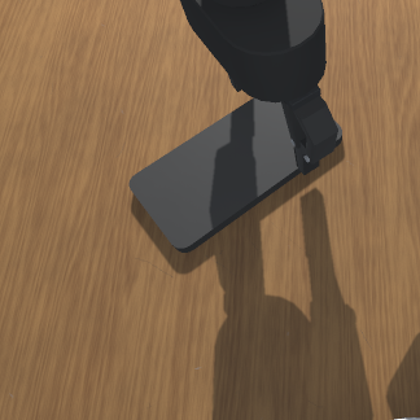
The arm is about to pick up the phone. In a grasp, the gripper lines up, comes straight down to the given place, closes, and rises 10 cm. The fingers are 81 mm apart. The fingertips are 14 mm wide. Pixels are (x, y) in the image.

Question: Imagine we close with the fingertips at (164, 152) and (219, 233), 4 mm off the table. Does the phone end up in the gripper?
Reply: Yes.
